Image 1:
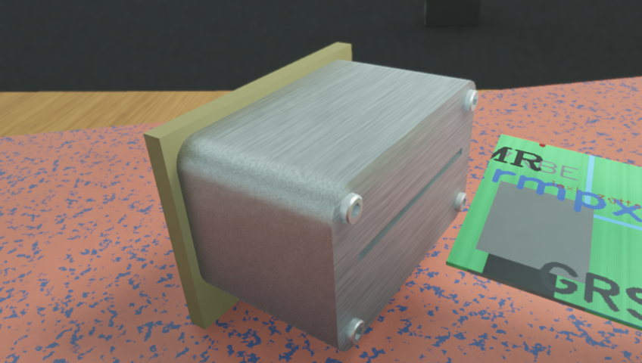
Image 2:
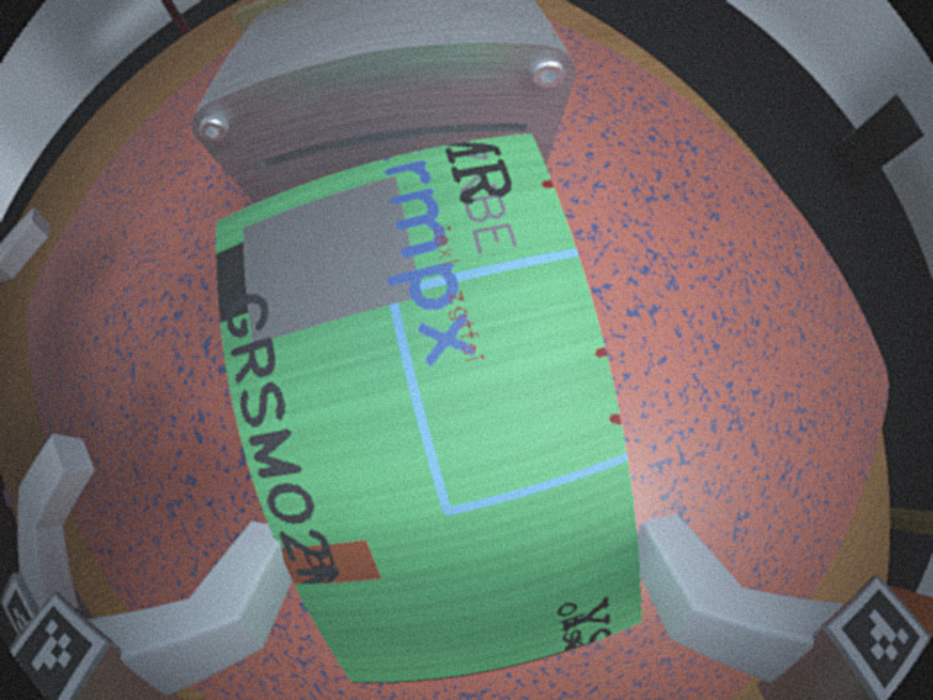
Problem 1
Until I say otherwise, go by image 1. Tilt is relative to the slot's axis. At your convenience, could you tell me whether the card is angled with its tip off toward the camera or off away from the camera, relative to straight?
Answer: Toward
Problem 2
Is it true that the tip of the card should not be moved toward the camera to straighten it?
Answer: Yes
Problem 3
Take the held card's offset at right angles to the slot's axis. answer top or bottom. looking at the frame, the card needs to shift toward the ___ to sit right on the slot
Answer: bottom
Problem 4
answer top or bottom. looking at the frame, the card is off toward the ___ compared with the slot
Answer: top
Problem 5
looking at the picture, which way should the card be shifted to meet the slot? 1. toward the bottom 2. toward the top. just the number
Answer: 1
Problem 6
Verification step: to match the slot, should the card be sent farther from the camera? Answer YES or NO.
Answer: YES
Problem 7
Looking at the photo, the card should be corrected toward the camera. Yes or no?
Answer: No
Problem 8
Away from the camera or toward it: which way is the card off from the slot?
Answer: toward
